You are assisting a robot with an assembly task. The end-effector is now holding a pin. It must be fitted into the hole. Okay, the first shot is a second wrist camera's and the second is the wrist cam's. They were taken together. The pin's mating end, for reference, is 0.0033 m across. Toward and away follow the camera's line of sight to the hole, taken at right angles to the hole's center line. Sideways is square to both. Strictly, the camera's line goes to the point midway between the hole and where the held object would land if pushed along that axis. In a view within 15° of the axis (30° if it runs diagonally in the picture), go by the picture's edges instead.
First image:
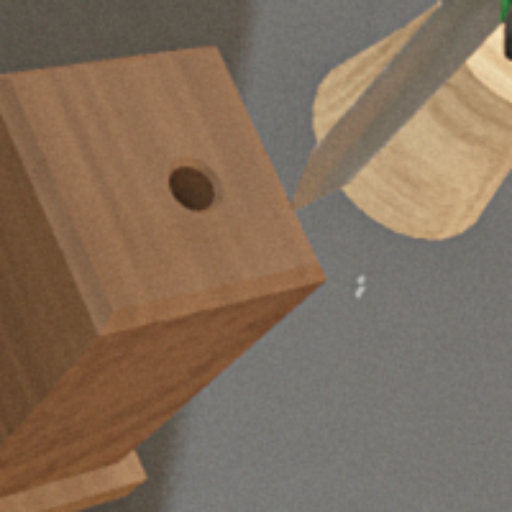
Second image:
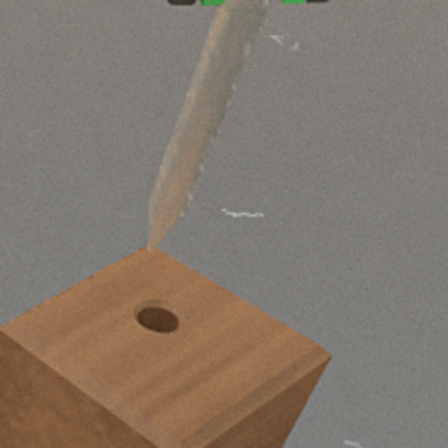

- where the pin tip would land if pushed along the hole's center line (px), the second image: [144, 269]
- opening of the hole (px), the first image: [194, 185]
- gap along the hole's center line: 2.2 mm
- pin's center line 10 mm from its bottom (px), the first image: [376, 117]
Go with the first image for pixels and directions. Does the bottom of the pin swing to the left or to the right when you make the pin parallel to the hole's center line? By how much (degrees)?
2 deg left
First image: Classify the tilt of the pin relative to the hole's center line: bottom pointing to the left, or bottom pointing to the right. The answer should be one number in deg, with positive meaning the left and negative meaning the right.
-2
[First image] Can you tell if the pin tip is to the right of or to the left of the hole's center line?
right
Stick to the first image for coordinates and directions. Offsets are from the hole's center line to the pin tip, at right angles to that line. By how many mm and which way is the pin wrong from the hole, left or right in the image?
6.1 mm right
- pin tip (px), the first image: [293, 207]
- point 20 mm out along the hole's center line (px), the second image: [232, 100]
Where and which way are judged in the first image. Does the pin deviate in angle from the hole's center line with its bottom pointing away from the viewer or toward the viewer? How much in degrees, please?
3 deg away
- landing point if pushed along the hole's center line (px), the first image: [275, 224]
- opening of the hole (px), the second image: [159, 316]
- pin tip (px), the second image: [150, 250]
